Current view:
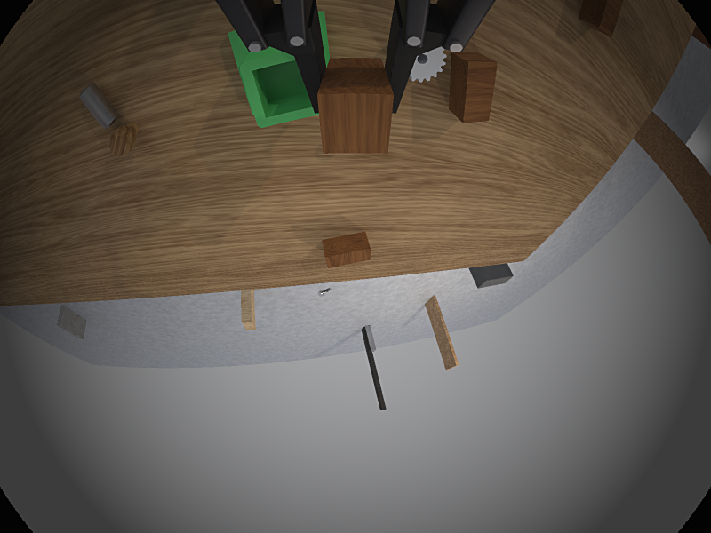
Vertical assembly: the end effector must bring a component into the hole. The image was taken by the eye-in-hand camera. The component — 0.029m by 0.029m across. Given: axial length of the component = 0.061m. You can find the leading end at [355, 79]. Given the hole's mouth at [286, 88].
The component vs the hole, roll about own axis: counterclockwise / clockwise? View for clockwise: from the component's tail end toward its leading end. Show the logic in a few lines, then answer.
Across its leading end, its midline runs from [330, 80] to [380, 80]
Matched to the hole, that would run from [331, 81] to [380, 78]
So it's rolled about 3° clockwise
Answer: Clockwise
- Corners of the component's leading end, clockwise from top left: [329, 58], [381, 58], [378, 100], [332, 100]
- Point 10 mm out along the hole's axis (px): [286, 93]
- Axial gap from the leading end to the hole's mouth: 9.4 mm
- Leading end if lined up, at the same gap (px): [286, 93]
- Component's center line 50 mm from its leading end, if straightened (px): [378, 112]
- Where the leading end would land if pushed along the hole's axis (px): [352, 75]
